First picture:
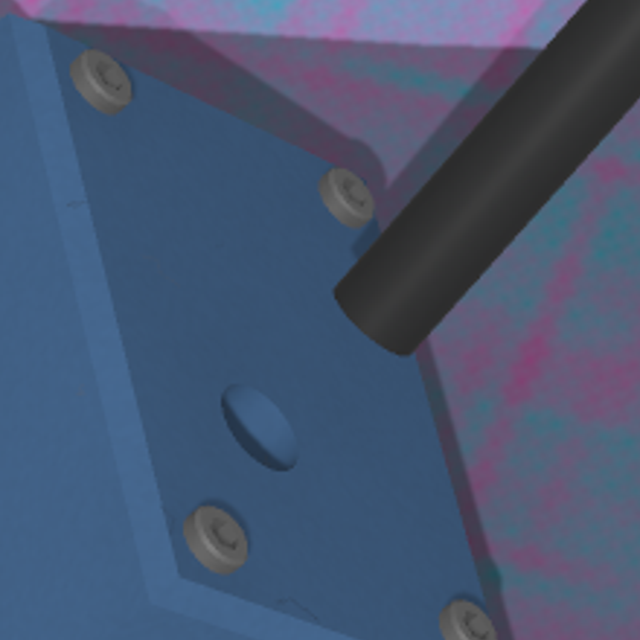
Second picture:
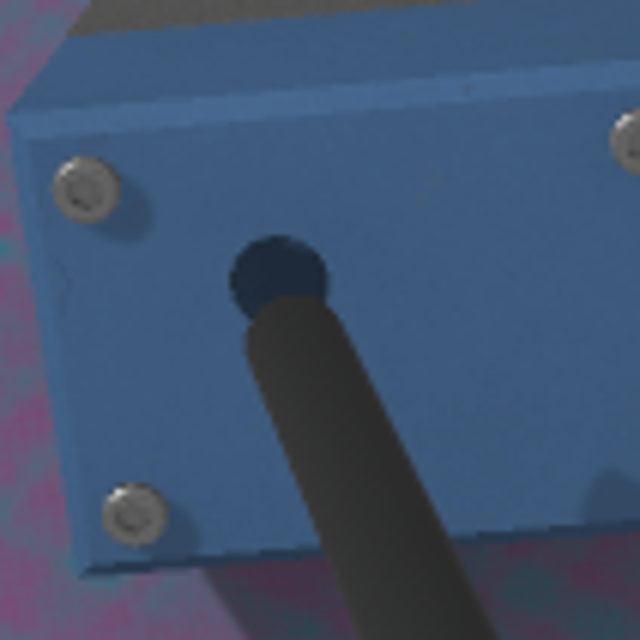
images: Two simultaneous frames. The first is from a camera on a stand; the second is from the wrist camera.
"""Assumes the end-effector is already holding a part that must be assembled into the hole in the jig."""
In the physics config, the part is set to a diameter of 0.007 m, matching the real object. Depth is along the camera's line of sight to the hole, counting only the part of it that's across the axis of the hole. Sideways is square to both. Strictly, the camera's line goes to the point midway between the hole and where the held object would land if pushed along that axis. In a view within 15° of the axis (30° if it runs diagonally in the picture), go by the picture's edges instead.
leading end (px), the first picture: (373,320)
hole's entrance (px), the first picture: (260,427)
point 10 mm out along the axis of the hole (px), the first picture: (357,352)
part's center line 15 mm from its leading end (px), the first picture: (510,165)
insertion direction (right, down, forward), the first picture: [-0.76, 0.47, 0.45]
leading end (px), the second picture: (295,343)
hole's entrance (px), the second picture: (279,283)
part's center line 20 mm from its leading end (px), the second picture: (338,438)
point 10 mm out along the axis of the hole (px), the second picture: (262,326)
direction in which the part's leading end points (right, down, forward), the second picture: [-0.25, -0.29, 0.92]
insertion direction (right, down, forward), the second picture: [0.00, -0.30, 0.95]
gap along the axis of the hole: 11.2 mm
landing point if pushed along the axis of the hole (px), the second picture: (313,294)
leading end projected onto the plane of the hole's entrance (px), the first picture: (263,405)
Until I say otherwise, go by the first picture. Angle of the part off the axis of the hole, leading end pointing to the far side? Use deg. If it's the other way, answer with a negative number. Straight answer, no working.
-10.7
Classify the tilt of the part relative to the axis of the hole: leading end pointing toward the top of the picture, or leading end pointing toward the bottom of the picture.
down
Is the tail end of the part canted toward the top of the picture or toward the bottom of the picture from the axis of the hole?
up
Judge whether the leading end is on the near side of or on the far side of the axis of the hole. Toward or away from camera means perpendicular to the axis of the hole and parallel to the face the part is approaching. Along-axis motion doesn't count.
far side
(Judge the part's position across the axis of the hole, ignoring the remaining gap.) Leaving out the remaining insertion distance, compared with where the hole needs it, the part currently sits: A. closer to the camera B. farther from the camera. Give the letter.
B
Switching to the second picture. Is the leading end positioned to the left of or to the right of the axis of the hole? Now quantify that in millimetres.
2.6 mm right
